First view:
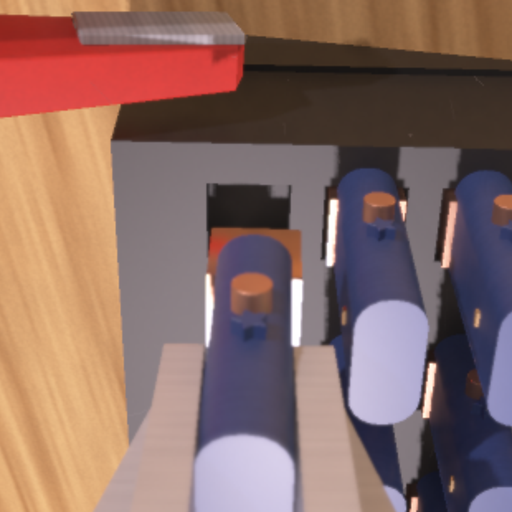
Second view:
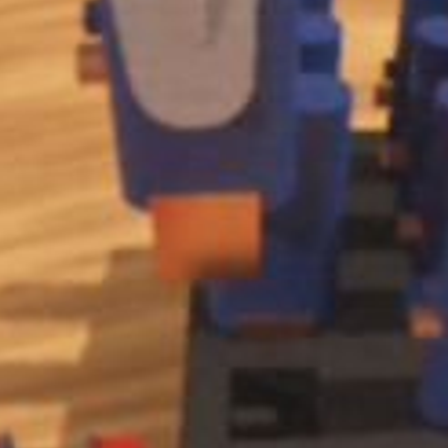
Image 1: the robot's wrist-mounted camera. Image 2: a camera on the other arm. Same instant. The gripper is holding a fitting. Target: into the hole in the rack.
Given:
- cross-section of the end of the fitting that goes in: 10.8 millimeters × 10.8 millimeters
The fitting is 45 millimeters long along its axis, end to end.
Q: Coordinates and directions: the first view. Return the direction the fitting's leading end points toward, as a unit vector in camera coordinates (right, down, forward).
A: [0.01, -0.55, 0.83]
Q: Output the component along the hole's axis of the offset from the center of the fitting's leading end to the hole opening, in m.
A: 0.0257 m
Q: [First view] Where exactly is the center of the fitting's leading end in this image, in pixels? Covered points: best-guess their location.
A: (256, 265)
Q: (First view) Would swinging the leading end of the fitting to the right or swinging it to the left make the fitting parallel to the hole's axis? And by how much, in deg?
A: left, 1.2°
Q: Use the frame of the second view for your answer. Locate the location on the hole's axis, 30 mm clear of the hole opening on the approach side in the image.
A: (277, 224)
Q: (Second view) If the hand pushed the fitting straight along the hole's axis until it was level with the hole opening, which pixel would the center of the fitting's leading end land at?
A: (218, 396)
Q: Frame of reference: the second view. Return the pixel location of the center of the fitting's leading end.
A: (210, 248)
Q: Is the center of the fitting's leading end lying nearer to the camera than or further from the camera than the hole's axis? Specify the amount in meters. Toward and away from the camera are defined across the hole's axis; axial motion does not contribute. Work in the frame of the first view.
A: nearer, 0.0074 m
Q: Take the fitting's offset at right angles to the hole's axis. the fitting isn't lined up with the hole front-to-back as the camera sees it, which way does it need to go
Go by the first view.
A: back, away from the camera
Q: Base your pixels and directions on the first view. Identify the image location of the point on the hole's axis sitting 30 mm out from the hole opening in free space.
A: (246, 333)
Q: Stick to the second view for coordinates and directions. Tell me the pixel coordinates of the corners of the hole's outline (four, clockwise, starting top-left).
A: (229, 367), (319, 366), (323, 439), (227, 440)
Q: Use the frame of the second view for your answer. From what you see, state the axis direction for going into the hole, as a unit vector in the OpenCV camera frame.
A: [-0.05, 0.65, 0.76]
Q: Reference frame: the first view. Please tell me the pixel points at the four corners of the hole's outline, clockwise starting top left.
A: (206, 183), (291, 185), (288, 259), (207, 257)
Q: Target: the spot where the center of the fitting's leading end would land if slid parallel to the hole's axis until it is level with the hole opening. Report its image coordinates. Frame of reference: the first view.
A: (256, 176)
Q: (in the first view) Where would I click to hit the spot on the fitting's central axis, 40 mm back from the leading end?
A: (245, 477)
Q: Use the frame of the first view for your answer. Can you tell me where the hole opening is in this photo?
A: (248, 222)
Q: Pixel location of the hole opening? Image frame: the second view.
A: (274, 402)
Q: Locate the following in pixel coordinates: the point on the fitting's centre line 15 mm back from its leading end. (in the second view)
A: (204, 137)
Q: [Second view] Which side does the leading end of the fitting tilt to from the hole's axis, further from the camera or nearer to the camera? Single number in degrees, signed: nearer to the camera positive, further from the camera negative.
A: -1.2
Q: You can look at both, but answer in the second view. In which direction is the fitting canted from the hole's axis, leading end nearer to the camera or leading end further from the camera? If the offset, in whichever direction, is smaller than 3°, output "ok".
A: ok
